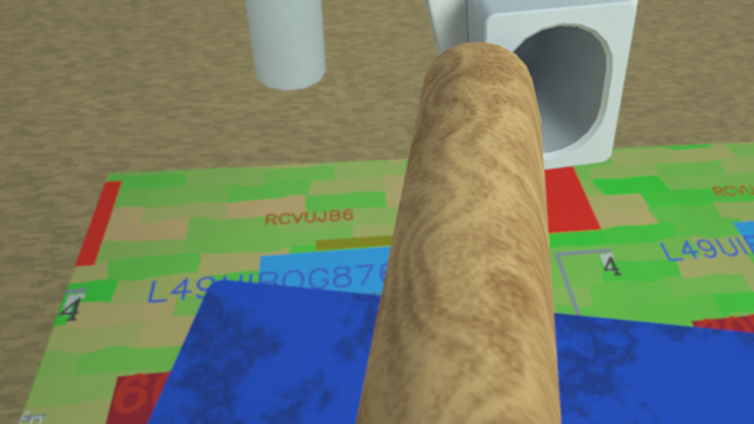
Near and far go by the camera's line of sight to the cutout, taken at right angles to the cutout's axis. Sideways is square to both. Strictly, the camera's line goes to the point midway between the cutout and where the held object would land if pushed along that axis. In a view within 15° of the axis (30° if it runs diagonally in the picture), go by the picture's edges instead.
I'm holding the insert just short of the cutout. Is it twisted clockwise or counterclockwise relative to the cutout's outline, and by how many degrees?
Counterclockwise, 14 degrees.

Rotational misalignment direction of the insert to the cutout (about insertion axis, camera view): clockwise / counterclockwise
counterclockwise

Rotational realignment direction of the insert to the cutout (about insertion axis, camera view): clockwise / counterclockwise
clockwise

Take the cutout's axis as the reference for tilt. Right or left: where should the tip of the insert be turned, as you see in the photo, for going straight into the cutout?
left

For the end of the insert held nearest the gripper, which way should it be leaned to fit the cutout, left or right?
right

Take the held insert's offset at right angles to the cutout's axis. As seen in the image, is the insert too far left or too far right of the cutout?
Too far left

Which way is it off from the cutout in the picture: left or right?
Left

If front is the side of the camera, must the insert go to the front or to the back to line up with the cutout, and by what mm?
To the back, 7.2 mm.
